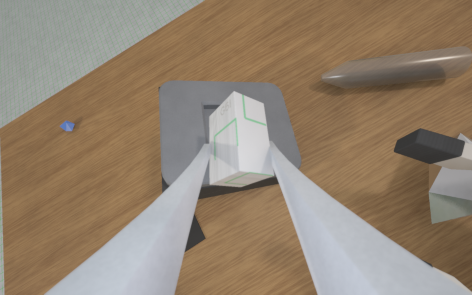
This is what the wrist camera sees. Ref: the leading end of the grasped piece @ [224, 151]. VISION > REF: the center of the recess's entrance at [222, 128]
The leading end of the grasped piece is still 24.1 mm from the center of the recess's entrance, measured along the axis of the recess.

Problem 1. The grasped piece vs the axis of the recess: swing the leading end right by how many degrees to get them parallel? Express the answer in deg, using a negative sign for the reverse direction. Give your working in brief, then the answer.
Leading end at [224, 151]
20 mm back along its center line: [244, 138]
If it were straight, that would be at [231, 137]
The difference has a component of 12.5 px right
At about 1.94 px/mm, that's 12.5 / 1.94 = 6.4 mm
Its back end leans asin(6.4 / 20) = 19° that way, so its leading end points left
So: 19
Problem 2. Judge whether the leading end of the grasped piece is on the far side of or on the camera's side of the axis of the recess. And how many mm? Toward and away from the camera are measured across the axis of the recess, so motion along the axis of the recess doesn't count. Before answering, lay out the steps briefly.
Leading end at [224, 151], recess at [222, 128]
Gap along the axis ≈ 24.1 mm
Pushed straight in, it lands at [218, 162]
Its miss has a component of 32.7 px towards the camera
Scale that way ≈ 1.22 px/mm
Offset = 32.7 / 1.22 = 26.8 mm
So: camera's side, 26.8 mm
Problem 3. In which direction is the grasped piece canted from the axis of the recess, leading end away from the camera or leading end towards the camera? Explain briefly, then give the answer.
Leading end at [224, 151]
20 mm back along its center line: [244, 138]
If it were straight, that would be at [231, 137]
The difference has a component of 6.2 px away from the camera
At about 1.72 px/mm, that's 6.2 / 1.72 = 3.6 mm
Its back end leans asin(3.6 / 20) = 10° that way, so its leading end points towards the camera
So: towards
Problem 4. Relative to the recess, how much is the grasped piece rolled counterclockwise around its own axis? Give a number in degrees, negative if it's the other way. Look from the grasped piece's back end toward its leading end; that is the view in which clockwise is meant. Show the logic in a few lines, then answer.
Across its leading end, its midline runs from [223, 121] to [225, 186]
Matched to the recess, that would run from [219, 120] to [229, 186]
So it's rolled about 7° clockwise
So: -7
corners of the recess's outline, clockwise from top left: [203, 103], [232, 103], [242, 155], [210, 157]
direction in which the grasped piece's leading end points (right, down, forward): [-0.57, 0.36, 0.74]
